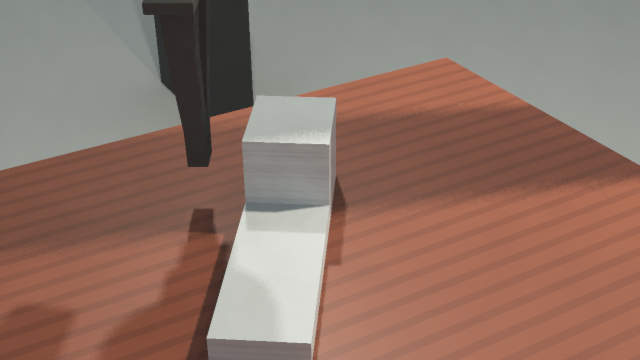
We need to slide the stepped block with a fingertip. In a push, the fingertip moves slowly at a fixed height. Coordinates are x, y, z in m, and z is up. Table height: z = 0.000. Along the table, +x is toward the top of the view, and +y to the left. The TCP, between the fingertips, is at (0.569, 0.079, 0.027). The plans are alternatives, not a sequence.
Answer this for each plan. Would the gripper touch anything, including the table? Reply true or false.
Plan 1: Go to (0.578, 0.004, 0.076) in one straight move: true
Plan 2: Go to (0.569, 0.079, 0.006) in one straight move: false
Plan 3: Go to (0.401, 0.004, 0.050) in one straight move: false
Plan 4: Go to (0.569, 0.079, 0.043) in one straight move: false
